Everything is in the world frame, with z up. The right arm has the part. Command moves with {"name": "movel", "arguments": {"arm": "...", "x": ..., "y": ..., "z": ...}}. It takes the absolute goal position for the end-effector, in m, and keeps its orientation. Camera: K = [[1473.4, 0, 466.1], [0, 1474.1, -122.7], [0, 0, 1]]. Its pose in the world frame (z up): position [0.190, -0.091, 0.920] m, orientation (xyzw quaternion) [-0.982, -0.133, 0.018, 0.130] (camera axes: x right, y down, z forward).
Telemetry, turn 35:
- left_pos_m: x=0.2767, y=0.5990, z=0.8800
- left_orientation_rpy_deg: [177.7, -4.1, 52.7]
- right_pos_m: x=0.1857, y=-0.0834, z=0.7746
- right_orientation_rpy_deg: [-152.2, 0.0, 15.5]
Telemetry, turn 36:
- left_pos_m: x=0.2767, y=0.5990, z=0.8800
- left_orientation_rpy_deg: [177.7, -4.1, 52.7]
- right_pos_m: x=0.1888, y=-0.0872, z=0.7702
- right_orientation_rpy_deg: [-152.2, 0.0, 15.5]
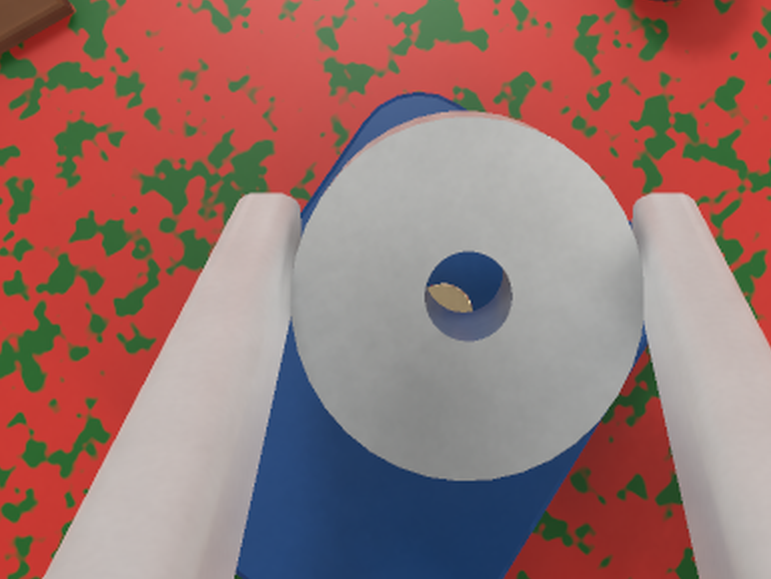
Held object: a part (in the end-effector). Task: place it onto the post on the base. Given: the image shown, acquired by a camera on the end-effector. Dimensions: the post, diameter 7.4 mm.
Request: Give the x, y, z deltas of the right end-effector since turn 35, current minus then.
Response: x=0.0031, y=-0.0038, z=-0.0044
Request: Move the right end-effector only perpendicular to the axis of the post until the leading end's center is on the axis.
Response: {"name": "movel", "arguments": {"arm": "right", "x": 0.1877, "y": -0.0928, "z": 0.7702}}
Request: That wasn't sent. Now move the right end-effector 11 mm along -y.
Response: {"name": "movel", "arguments": {"arm": "right", "x": 0.1888, "y": -0.0982, "z": 0.7702}}
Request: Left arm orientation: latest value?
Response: [177.7, -4.1, 52.7]
